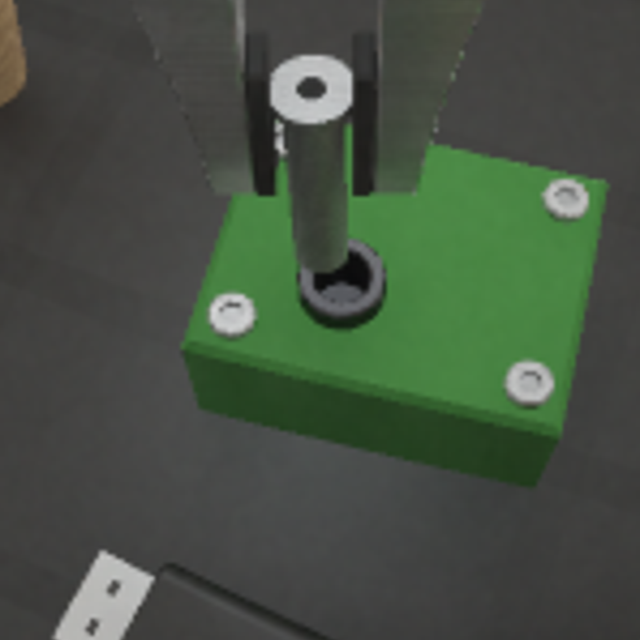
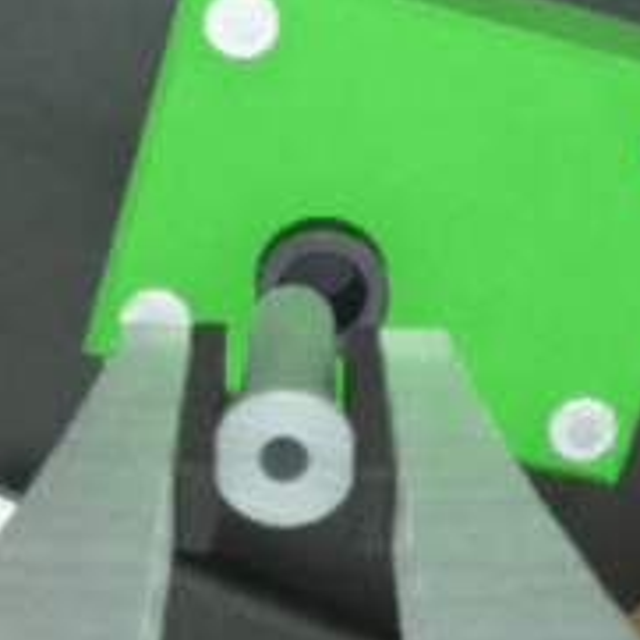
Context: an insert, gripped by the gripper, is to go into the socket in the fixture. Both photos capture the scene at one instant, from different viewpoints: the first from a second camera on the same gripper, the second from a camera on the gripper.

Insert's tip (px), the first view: (321, 250)
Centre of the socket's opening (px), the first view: (341, 275)
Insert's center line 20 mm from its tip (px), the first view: (315, 155)
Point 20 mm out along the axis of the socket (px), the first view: (342, 201)
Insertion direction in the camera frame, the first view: [0.00, 0.48, 0.88]
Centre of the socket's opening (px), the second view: (322, 297)
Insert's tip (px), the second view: (292, 325)
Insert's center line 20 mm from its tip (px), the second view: (287, 401)
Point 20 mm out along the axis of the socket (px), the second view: (327, 389)
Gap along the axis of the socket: 7 mm
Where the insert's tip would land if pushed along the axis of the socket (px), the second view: (292, 295)
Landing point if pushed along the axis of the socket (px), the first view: (322, 274)
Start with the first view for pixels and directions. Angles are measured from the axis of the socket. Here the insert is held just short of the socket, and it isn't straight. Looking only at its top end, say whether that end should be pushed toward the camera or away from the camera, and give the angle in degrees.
Toward the camera, 5°
